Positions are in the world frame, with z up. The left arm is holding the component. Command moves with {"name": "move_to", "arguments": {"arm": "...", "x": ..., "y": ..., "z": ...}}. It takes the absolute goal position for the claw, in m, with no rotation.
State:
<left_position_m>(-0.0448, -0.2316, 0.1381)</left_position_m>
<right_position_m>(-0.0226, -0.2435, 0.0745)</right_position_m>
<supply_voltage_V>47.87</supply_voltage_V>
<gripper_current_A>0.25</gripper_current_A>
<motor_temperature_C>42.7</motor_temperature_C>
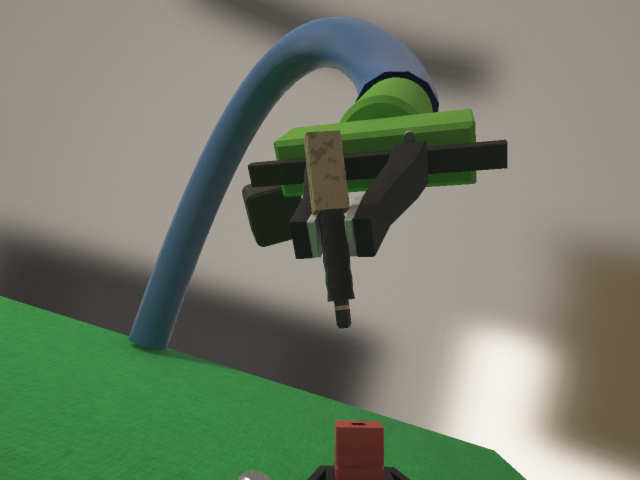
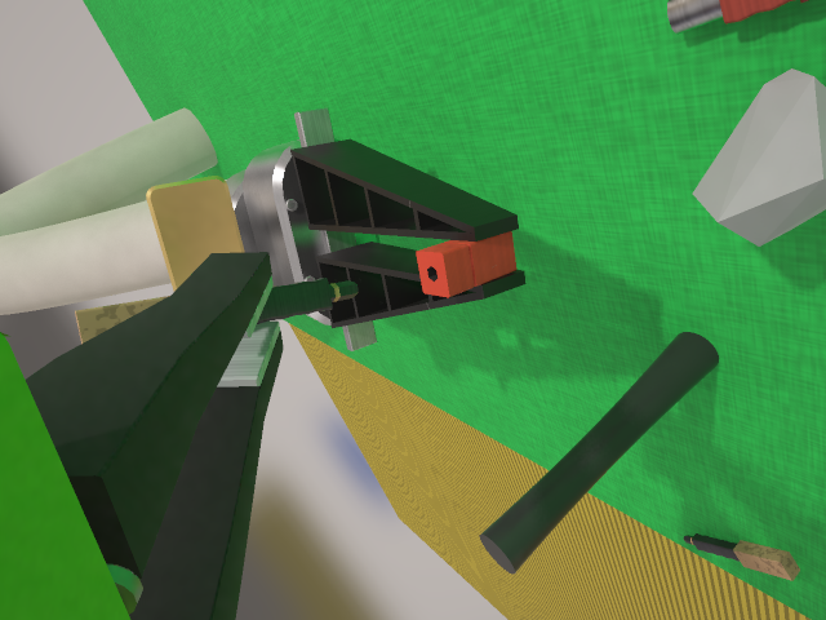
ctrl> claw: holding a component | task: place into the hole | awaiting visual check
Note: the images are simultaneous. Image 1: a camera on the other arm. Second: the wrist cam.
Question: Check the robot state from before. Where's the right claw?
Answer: (-0.0226, -0.2435, 0.0745)
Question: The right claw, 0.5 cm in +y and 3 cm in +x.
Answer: {"name": "move_to", "arguments": {"arm": "right", "x": 0.0074, "y": -0.2385, "z": 0.0745}}
